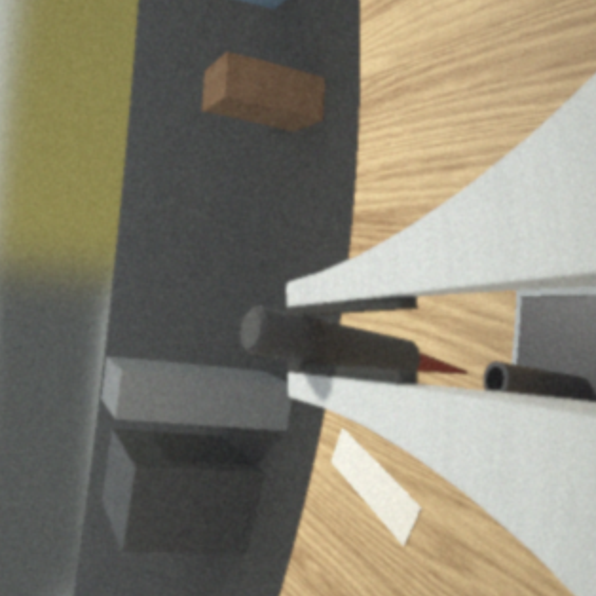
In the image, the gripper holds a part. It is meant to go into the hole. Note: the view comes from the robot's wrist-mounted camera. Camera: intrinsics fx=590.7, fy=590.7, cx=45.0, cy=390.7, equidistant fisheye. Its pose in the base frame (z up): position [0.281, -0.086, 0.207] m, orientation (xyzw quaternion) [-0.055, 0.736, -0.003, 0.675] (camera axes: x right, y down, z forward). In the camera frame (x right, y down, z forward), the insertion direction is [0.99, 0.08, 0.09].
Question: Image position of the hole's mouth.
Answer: [495, 379]
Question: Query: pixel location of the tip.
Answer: [466, 372]
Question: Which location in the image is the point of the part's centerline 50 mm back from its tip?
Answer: [334, 344]
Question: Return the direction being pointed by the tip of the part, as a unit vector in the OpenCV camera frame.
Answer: [0.97, 0.11, 0.21]
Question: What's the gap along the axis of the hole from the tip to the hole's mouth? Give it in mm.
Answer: 21 mm
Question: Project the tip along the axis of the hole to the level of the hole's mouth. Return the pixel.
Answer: [512, 379]
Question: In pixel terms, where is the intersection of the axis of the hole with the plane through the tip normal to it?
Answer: [448, 372]
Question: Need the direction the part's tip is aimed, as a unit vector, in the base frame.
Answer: [0.12, 0.04, -0.99]
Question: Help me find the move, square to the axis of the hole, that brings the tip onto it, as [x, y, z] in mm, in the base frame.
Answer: [7.5, 0.4, 0.0]
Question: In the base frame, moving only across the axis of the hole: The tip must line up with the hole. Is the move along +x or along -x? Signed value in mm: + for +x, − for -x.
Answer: 8
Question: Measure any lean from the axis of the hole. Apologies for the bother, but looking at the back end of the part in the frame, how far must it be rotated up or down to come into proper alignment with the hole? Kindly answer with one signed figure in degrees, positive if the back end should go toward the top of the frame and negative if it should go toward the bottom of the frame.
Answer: -2°
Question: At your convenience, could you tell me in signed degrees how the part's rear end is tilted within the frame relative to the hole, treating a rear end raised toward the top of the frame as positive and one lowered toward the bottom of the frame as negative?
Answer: +2°
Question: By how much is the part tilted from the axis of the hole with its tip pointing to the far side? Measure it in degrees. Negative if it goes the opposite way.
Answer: 7
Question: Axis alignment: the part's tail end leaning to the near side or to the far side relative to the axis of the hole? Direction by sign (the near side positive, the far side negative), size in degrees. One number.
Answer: 7
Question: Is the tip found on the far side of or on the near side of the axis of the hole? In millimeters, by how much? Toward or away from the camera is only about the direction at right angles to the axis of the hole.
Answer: Near side, 7 mm
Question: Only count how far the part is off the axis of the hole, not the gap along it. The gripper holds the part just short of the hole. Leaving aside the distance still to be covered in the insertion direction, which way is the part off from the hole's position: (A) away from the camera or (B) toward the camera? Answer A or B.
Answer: B
